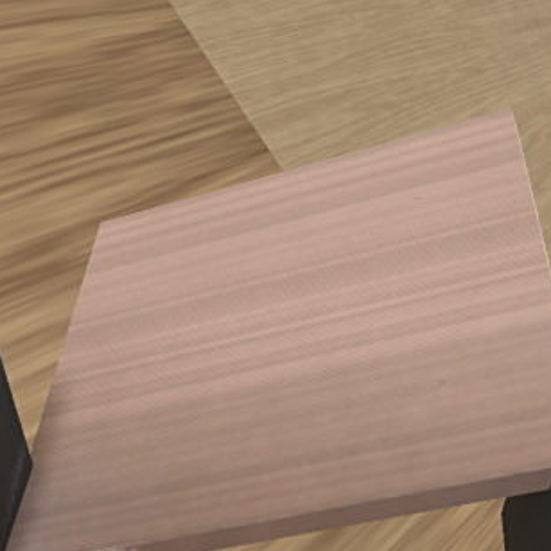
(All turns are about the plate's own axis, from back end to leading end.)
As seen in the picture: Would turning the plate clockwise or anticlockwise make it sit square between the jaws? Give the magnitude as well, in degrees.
22° clockwise
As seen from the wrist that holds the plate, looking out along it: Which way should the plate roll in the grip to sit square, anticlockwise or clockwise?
clockwise
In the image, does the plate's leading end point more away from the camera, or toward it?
away
